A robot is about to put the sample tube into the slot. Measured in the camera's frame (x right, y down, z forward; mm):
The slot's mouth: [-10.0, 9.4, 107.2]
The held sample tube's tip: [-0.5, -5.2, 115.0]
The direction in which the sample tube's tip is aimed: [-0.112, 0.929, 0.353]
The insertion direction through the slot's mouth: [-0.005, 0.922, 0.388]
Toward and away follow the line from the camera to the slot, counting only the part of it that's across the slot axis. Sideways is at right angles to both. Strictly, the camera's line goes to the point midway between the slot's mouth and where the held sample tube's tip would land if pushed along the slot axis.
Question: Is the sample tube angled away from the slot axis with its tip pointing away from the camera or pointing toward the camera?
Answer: Toward

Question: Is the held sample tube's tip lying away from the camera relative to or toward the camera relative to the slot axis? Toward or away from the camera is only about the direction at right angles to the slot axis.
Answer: Away

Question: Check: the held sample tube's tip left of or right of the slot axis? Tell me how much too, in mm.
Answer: Right, 10 mm

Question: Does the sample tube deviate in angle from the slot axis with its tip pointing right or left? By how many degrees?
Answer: Left, 6°
